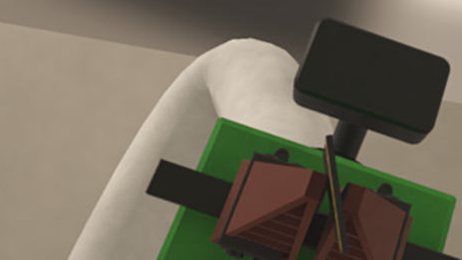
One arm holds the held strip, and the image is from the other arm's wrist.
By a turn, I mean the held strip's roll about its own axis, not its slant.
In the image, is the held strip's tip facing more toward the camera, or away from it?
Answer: toward
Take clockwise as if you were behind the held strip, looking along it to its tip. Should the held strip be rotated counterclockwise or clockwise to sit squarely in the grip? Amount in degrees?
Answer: counterclockwise, 28°
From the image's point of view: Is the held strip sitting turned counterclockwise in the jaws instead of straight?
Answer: yes
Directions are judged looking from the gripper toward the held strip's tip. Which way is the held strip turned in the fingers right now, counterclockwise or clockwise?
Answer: clockwise
